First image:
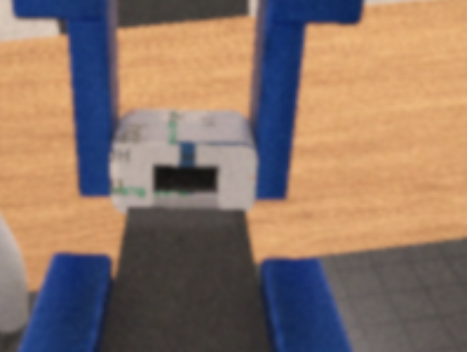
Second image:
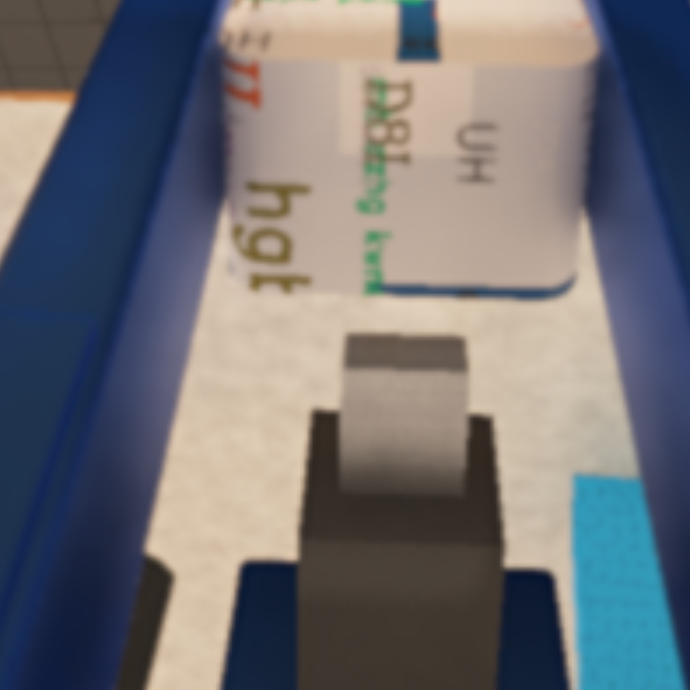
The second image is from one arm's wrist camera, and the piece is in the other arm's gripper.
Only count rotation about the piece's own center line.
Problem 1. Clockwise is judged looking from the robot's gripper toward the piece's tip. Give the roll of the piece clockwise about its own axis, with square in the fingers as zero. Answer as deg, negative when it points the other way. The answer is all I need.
0
